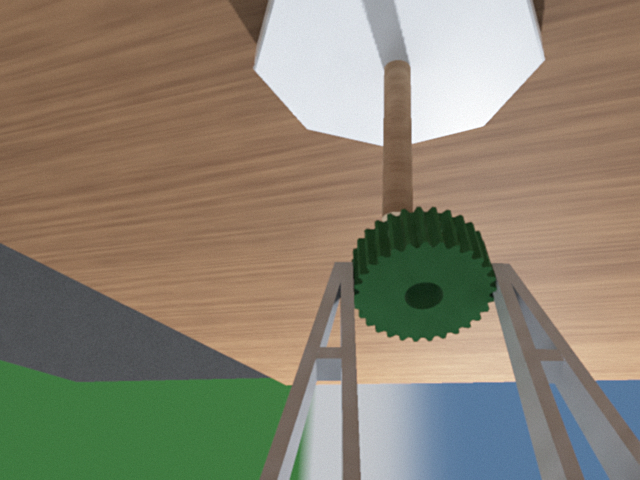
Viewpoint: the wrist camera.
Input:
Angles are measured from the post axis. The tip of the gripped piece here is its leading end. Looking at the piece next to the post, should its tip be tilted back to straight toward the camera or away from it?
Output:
Its tip should be tilted back toward the camera.
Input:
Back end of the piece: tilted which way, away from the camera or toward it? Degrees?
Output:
Toward the camera, 24°
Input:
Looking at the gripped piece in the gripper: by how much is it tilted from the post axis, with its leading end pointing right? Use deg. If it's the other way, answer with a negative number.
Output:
-5
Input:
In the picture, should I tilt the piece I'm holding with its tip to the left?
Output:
No
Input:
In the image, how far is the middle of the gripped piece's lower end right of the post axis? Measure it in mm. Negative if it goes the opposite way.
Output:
4.5
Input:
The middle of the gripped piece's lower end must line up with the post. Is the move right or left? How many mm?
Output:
4.5 mm left
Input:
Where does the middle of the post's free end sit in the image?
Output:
[397, 219]
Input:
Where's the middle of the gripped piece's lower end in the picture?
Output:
[417, 259]
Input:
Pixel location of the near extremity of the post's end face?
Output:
[397, 211]
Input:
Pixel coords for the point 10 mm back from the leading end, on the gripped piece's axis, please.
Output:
[423, 291]
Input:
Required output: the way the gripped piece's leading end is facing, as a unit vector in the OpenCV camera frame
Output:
[0.02, -0.65, 0.76]
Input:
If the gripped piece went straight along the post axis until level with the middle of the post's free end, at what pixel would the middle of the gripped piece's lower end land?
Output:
[417, 219]
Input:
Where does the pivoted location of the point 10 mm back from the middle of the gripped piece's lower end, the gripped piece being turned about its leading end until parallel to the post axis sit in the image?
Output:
[418, 301]
